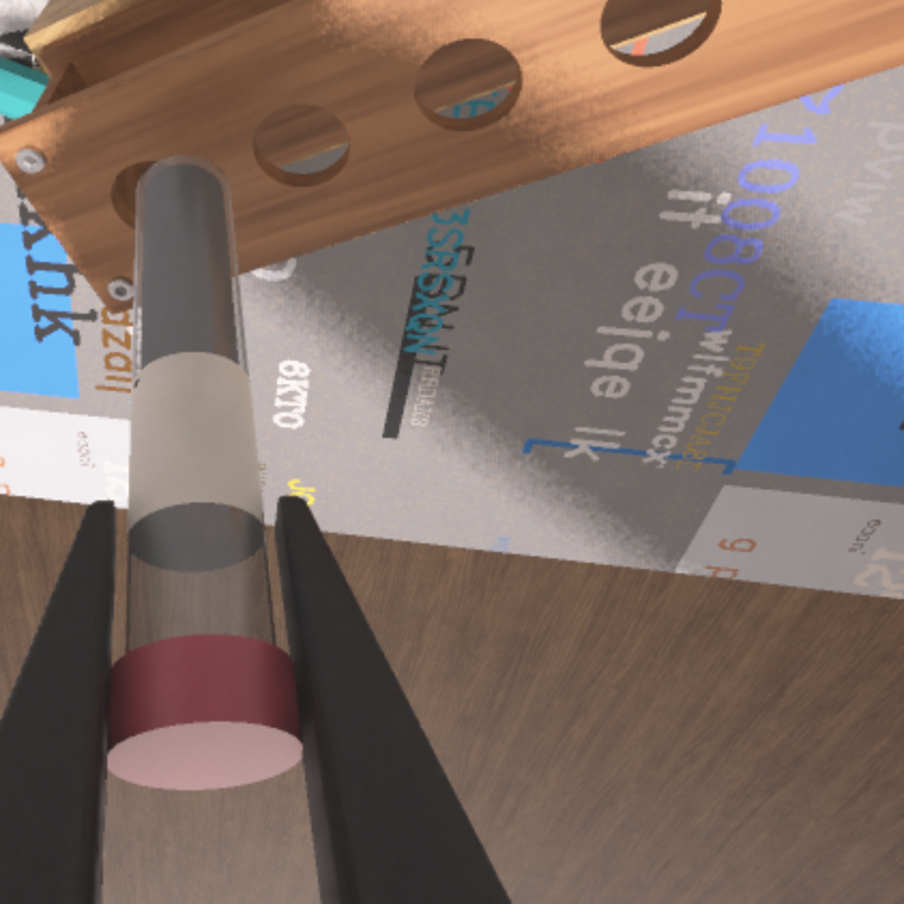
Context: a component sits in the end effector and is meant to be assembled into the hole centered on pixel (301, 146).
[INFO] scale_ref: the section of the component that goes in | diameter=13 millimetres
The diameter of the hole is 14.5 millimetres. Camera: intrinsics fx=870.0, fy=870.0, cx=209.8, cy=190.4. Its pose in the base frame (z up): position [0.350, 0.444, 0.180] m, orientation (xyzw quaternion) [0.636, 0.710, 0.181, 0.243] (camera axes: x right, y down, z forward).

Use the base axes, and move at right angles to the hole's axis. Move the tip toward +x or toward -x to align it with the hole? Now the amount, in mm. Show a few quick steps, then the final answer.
Move to the right ≈ 15.9 mm, along [0.03, 1.00, 0.00]
Move further from the camera ≈ -2.5 mm, along [1.00, -0.03, 0.00]
x: 15.9 × 0.03 + -2.5 × 1.0 = -2.0 mm
=> 2.0 mm -x
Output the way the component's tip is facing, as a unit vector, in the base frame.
[-0.09, -0.17, -0.98]
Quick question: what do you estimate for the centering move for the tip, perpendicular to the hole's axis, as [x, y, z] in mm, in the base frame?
[-2.0, 15.9, 0.0]
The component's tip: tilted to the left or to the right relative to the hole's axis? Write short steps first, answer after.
Tip at [183, 188]
50 mm back along its center line: [196, 524]
If it were straight, that would be at [106, 491]
The difference has a component of 91.7 px to the right
At about 10.59 px/mm, that's 91.7 / 10.59 = 8.7 mm
Its tail end leans asin(8.7 / 50) = 10° that way, so its tip points to the left
=> Left
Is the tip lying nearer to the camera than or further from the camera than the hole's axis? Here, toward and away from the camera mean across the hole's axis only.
Further
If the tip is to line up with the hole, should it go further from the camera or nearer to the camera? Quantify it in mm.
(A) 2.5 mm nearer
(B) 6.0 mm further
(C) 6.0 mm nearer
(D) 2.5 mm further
A
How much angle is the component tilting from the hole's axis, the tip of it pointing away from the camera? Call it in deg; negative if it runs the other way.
-5
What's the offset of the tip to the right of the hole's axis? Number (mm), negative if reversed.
-15.9
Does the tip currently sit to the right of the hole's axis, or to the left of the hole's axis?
Left
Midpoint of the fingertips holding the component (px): [196, 516]
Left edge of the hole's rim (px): [253, 139]
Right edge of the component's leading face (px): [224, 190]
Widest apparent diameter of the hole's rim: 98 px
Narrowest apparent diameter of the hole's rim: 83 px
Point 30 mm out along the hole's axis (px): [293, 277]
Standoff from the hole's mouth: 11.6 mm
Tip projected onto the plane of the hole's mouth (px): [194, 144]
